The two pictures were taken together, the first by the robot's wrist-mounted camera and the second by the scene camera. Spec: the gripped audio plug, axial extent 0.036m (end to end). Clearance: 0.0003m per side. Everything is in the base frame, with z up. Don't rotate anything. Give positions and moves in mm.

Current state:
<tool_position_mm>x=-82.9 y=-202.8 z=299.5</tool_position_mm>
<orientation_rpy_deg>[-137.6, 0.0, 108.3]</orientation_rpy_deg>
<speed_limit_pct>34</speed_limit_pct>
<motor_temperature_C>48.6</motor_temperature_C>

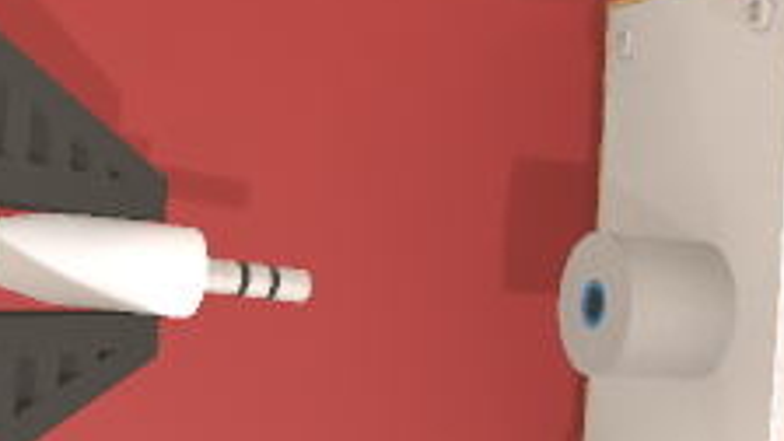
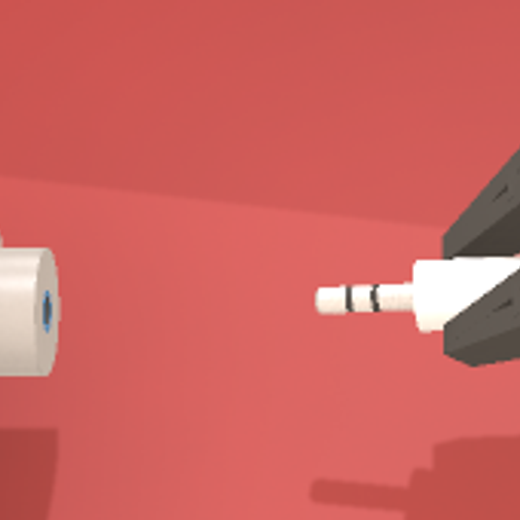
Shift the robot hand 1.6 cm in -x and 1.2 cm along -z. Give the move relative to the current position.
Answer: x=-16.0 y=0.0 z=-12.0
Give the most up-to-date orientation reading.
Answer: [-137.6, 0.0, 108.3]
